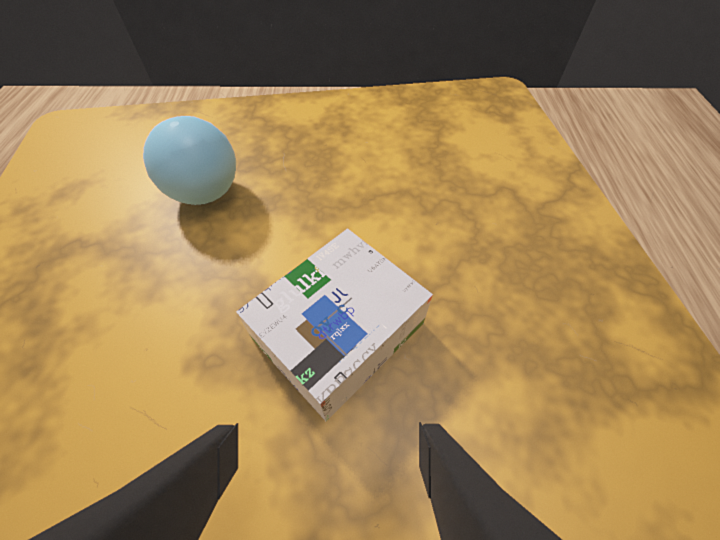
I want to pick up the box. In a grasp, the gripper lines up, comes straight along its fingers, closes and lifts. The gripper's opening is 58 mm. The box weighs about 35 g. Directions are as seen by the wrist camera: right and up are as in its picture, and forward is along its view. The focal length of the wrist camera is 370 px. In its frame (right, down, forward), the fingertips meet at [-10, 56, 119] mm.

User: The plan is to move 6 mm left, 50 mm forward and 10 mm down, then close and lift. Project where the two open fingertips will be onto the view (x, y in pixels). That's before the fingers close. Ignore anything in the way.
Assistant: [260, 416] and [387, 415]

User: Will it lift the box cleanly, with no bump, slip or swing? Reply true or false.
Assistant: false
